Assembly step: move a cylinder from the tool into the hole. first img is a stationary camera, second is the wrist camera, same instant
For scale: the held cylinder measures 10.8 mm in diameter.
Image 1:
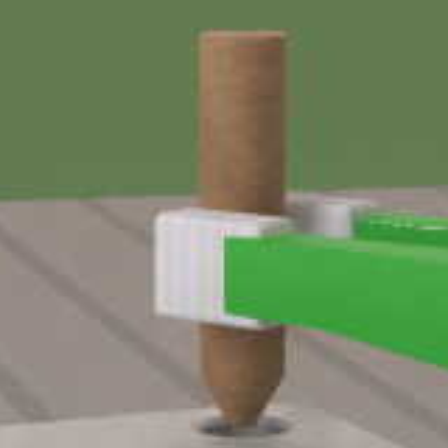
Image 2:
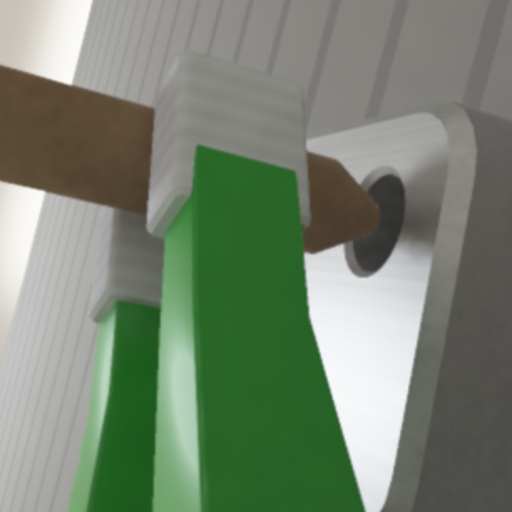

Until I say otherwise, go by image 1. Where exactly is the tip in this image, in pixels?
x=242, y=424
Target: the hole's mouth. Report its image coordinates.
x=242, y=426
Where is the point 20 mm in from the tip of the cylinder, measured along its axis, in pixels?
x=242, y=267
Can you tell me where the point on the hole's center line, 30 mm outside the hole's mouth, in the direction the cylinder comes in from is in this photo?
x=243, y=190
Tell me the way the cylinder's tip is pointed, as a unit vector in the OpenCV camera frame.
[0.00, 1.00, 0.08]
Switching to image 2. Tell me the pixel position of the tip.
x=371, y=219
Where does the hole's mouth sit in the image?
x=372, y=221
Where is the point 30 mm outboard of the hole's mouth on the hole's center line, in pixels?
x=116, y=155
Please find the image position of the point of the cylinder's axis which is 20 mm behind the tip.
x=207, y=176
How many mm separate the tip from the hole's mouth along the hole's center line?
0.1 mm
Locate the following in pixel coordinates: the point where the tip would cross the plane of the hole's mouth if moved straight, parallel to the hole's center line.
x=373, y=219
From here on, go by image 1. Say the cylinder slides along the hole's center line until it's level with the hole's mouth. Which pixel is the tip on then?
x=242, y=425
